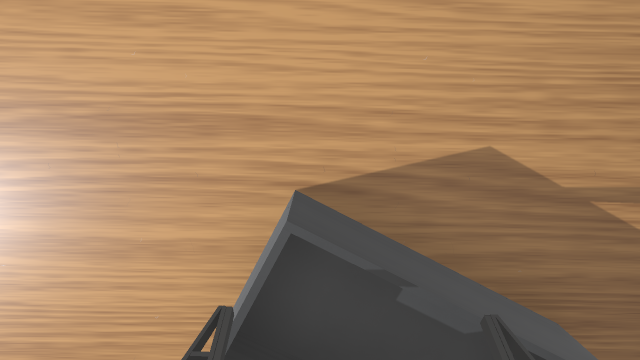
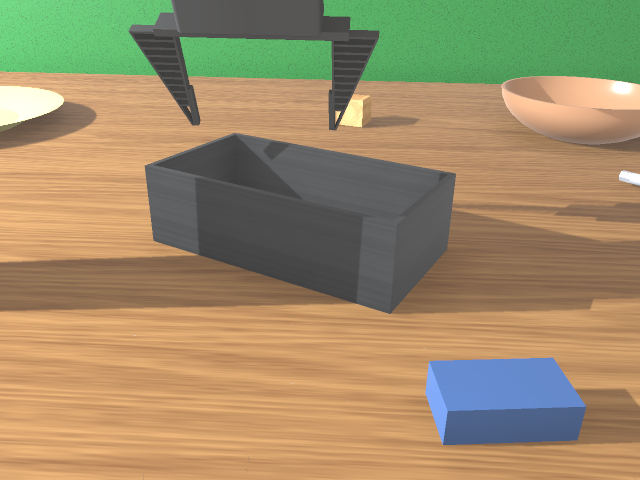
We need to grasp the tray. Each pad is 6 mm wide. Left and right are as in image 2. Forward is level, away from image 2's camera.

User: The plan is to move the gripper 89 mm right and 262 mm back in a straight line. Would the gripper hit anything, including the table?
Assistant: No.
